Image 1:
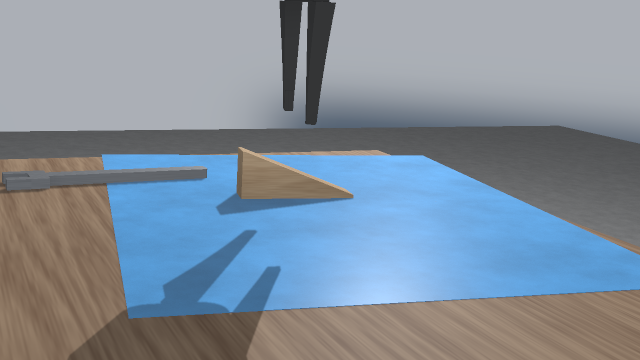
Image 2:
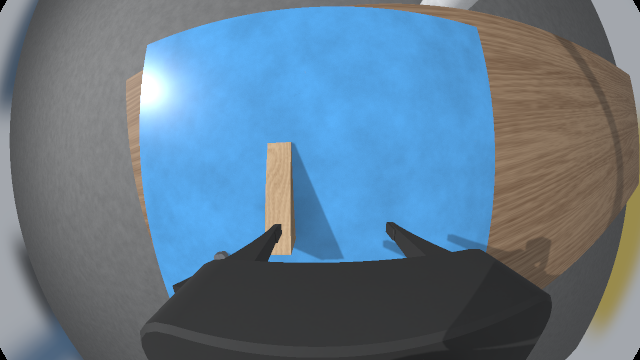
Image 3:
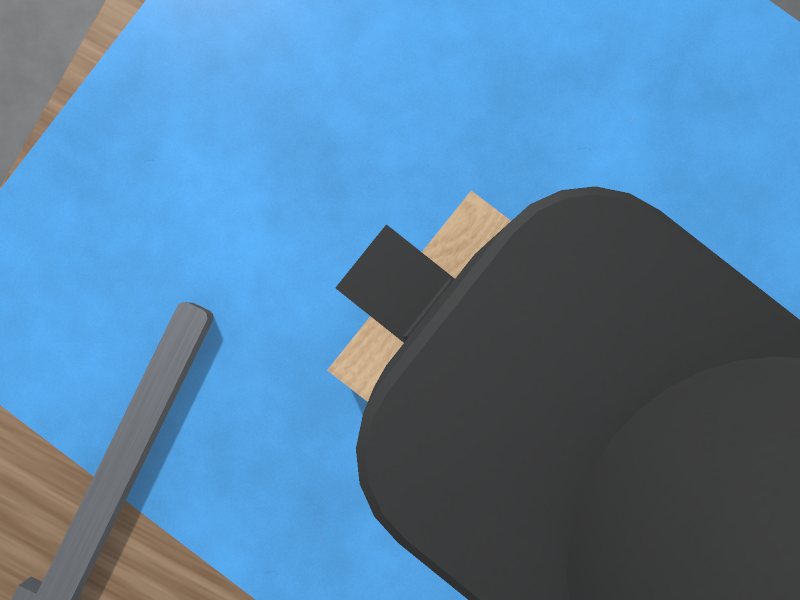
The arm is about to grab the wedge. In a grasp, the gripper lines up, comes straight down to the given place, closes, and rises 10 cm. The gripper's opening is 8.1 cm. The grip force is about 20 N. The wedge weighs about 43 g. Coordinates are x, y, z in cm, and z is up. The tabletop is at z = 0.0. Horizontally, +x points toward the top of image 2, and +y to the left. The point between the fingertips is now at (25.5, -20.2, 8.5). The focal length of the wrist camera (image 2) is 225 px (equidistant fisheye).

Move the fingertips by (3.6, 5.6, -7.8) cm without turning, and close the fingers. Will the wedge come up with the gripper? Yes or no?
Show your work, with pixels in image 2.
Open fingertips: (243, 173) and (315, 172)
Their height above the table: 0.7 cm
Way in: clear.
The fingers overlap it by 1.1 cm from their tips.
Width at the pads: 2.5 cm
Once gripped, the pads press on it head-on.
Weight: about 43 g
Center of mass: (280, 209), 3.9 cm horizontally from the middle of where it's gripped
The pads can hold that.
Answer: Yes

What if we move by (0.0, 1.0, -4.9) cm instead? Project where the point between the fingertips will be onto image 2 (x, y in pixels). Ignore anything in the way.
(320, 212)

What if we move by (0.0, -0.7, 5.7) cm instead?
(353, 263)
